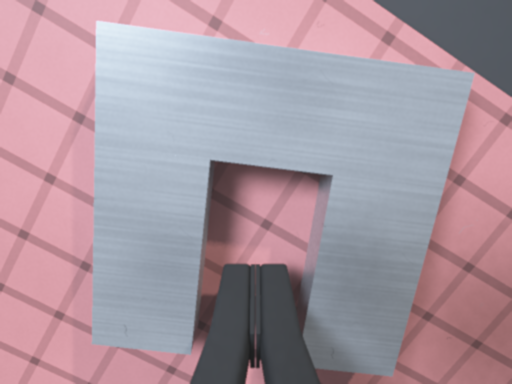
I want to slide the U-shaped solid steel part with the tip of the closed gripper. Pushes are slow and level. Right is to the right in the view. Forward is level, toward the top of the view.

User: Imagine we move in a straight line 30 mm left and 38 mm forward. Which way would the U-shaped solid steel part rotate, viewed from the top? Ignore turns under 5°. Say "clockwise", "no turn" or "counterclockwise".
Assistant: clockwise
